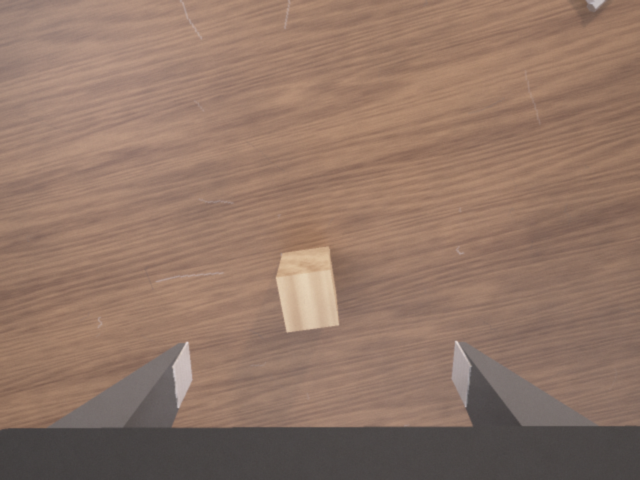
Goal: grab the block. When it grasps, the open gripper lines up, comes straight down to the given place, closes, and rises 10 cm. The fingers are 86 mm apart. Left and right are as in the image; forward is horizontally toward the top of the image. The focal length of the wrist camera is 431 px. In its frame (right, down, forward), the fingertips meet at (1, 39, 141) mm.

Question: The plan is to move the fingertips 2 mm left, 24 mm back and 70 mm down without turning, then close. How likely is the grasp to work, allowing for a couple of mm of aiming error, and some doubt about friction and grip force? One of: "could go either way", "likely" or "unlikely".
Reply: unlikely

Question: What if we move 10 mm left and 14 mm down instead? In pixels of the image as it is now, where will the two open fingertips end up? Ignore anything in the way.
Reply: (172, 339) and (413, 338)

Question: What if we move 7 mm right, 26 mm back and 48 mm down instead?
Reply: (242, 352) and (433, 351)
